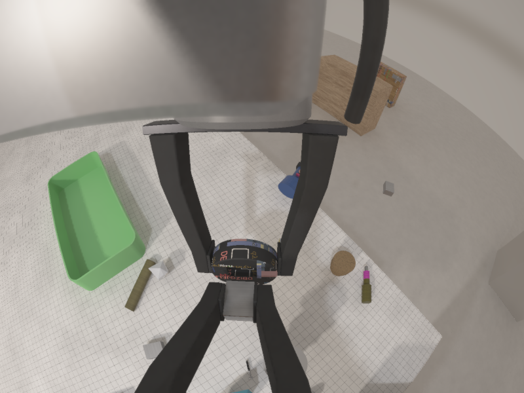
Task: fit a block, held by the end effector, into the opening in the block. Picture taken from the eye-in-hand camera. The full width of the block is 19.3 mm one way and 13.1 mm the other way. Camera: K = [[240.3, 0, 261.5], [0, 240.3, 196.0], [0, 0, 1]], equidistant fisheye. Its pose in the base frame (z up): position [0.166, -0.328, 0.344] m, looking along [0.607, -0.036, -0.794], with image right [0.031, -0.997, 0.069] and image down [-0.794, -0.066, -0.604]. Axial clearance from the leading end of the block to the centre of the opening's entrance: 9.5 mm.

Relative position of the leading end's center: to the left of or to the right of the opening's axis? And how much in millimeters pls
0 mm
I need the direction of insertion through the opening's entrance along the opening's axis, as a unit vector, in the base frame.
[1.00, 0.00, -0.09]
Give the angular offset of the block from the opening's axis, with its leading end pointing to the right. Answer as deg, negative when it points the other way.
0
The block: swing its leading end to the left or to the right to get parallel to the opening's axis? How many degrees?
0°
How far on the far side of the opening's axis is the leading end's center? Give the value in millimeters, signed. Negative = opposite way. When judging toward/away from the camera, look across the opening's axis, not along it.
0
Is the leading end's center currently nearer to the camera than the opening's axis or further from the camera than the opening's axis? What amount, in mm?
0 mm
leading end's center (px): (241, 284)
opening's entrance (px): (242, 272)
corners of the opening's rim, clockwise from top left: (226, 267), (256, 268), (256, 276), (228, 275)
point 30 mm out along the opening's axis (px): (239, 311)
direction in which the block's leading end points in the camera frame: [0.03, -0.74, 0.68]
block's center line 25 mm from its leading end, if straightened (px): (238, 317)
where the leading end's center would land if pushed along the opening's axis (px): (241, 272)
